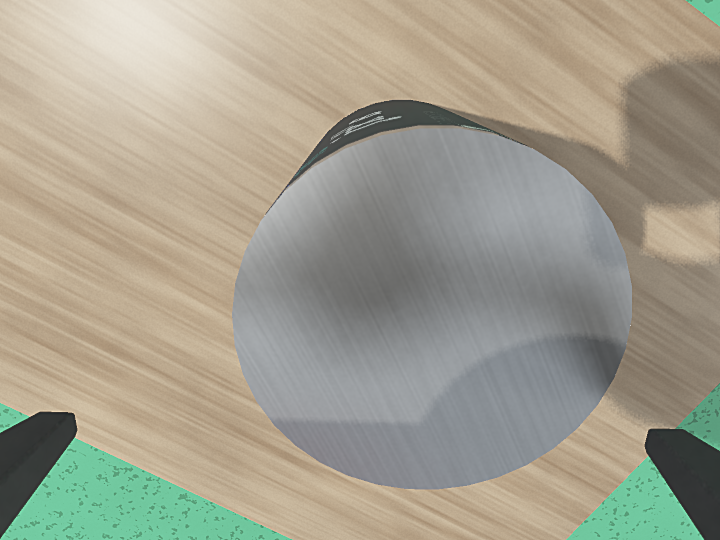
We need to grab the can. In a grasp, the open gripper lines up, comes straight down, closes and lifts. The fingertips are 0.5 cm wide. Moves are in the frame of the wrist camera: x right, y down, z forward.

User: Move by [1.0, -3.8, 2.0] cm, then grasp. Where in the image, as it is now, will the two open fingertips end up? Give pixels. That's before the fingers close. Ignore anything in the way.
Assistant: [168, 228] and [644, 240]

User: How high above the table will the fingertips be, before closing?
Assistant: 8.5 cm

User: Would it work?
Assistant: Yes
